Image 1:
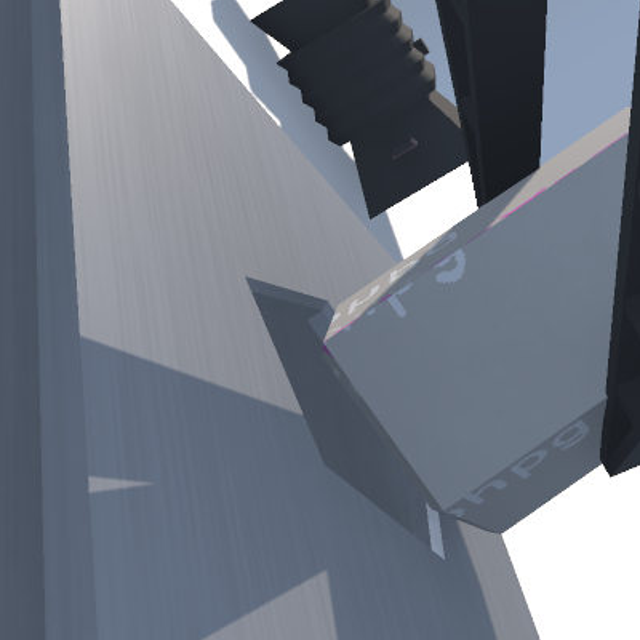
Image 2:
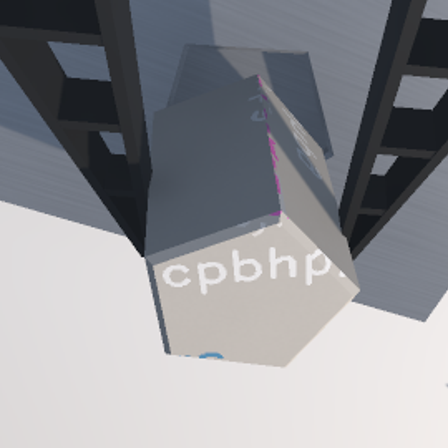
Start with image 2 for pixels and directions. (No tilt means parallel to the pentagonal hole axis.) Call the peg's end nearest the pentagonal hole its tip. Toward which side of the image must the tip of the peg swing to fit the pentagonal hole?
Right
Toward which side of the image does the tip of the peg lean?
Left
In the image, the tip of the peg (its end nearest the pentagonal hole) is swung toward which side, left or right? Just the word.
left
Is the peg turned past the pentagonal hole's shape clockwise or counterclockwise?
counterclockwise
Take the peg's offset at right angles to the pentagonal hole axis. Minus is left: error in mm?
-1.9 mm
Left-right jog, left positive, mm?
-1.9 mm
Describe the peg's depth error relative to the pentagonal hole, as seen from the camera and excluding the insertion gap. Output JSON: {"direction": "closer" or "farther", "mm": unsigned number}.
{"direction": "farther", "mm": 5.5}
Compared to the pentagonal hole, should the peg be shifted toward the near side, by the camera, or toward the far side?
Toward the near side, 5.5 mm.
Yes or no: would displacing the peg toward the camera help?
Yes
